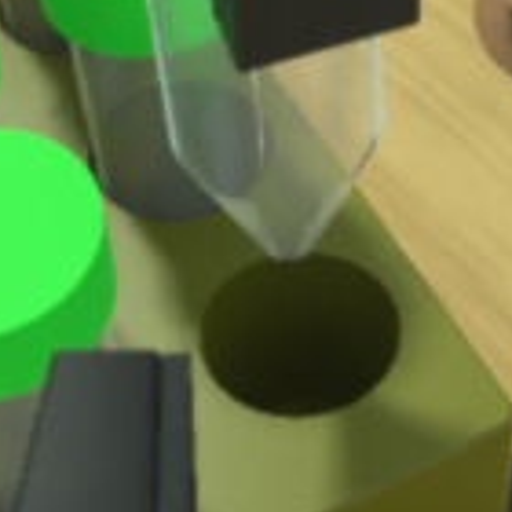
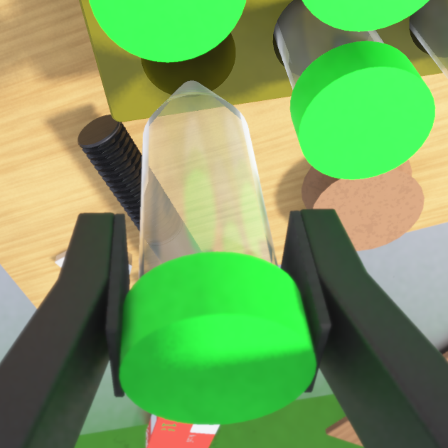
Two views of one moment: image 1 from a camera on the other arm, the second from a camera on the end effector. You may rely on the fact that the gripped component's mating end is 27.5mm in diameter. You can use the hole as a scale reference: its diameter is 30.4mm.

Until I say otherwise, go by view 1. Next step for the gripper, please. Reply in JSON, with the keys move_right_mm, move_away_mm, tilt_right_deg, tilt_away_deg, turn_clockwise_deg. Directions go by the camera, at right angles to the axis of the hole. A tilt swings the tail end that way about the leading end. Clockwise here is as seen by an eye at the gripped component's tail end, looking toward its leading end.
{"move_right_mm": 0.3, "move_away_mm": 0.1, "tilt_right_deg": 0, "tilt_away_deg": 0, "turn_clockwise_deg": 0}
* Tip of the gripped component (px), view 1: x=288, y=240
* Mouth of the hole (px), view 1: x=299, y=332
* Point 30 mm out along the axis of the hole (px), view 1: x=287, y=205
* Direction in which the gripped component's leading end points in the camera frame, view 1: [0.07, 0.59, 0.80]
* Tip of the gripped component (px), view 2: x=191, y=91
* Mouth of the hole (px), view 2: x=188, y=55
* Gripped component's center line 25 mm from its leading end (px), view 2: x=196, y=141
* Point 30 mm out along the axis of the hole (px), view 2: x=192, y=106
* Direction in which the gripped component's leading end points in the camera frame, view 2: [-0.03, -0.65, 0.76]
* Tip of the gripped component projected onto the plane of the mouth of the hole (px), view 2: x=188, y=55
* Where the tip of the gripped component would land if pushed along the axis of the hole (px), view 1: x=297, y=332
